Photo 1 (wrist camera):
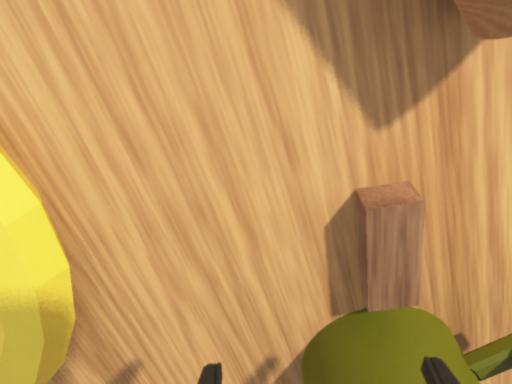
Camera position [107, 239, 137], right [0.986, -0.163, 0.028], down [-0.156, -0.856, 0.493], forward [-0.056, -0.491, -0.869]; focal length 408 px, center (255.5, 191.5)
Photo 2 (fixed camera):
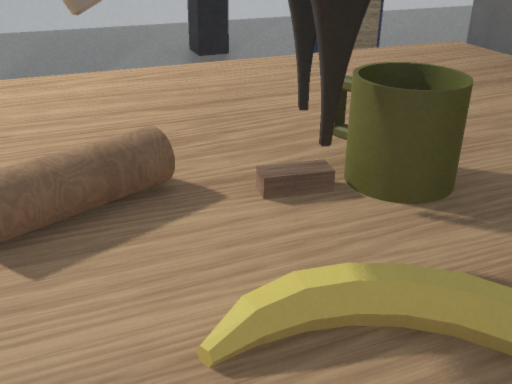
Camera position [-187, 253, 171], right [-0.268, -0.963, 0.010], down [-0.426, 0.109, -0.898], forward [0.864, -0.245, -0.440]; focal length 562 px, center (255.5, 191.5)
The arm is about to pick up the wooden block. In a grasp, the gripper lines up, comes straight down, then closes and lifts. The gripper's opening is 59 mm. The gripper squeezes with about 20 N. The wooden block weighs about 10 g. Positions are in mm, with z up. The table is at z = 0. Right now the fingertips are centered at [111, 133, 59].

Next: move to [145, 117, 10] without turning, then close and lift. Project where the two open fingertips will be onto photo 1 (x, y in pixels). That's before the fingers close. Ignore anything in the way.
[315, 278] and [457, 275]

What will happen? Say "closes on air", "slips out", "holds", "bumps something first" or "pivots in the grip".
holds

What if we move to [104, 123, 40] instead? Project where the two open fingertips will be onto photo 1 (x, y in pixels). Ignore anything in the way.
[209, 341] and [378, 336]

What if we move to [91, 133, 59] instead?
[153, 377] and [351, 371]
